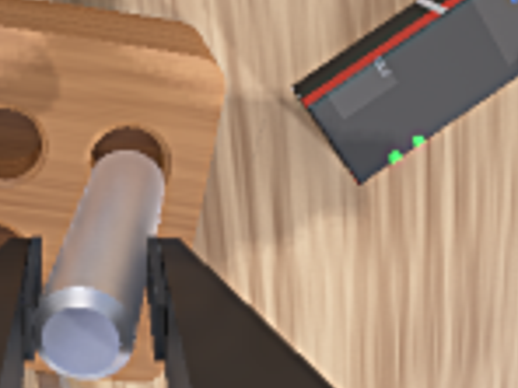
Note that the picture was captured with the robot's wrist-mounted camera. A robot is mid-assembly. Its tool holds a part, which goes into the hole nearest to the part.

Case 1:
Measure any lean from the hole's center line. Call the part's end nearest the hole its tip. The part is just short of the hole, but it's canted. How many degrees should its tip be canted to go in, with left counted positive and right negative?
+8°
